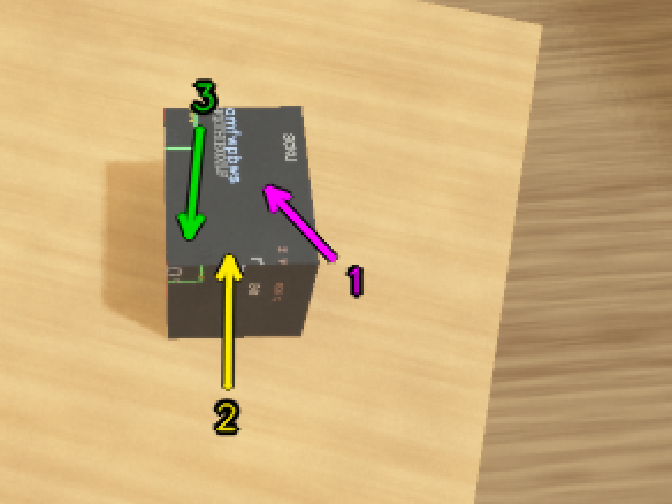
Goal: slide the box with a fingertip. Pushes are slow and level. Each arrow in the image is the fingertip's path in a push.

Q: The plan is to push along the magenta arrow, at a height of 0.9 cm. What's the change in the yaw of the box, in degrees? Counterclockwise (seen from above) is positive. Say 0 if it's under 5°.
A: 23
